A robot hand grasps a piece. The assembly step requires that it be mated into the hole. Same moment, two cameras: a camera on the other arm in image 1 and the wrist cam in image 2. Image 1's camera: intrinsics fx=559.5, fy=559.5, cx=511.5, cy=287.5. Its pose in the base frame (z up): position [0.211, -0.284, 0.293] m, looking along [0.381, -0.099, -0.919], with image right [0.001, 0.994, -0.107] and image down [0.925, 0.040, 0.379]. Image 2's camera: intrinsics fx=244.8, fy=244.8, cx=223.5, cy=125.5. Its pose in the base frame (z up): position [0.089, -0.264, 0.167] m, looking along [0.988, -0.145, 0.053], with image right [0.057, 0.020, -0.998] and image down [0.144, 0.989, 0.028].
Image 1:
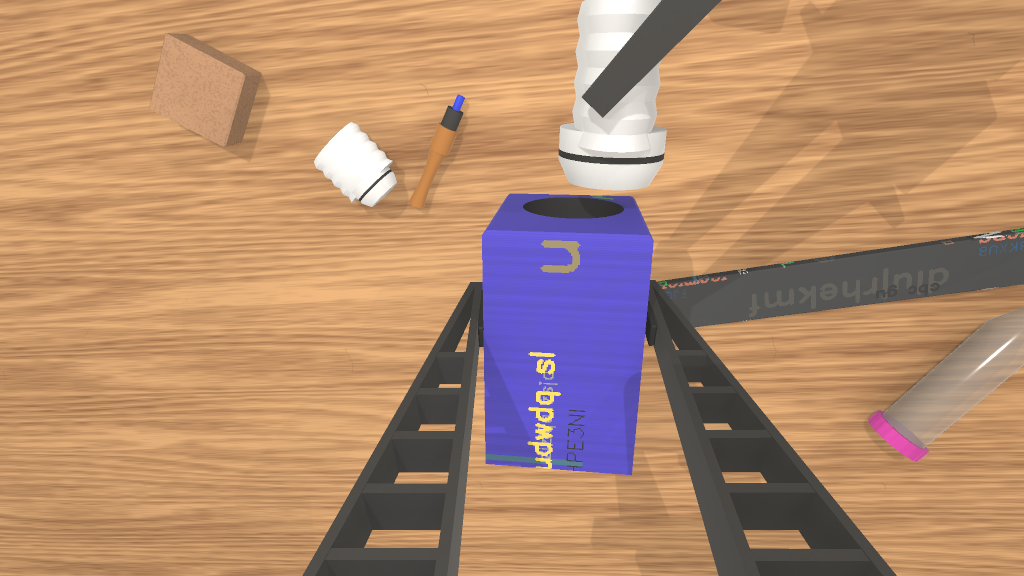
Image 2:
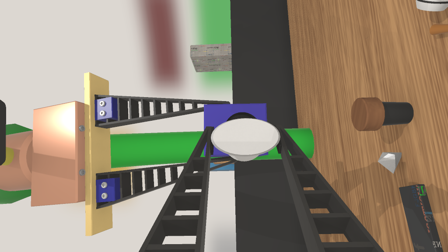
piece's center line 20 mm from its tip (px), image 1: (615, 89)

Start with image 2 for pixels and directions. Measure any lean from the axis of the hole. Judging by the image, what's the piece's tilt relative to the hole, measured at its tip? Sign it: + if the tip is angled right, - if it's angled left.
2°

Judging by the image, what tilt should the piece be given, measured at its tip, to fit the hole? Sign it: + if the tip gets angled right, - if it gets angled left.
-2°
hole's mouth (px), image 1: (573, 207)
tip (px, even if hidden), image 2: (243, 141)

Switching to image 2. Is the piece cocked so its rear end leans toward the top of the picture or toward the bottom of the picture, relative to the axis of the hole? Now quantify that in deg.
1 deg down

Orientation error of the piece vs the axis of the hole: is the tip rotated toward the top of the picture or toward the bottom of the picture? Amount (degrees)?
1 deg up
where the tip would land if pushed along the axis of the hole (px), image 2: (242, 142)
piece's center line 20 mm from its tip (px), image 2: (244, 139)
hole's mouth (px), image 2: (242, 130)
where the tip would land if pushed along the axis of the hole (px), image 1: (606, 207)

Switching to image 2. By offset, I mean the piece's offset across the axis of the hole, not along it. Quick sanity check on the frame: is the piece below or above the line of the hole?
Below

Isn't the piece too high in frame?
No
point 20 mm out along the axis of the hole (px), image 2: (244, 125)
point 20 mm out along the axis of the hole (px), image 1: (576, 118)
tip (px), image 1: (608, 181)
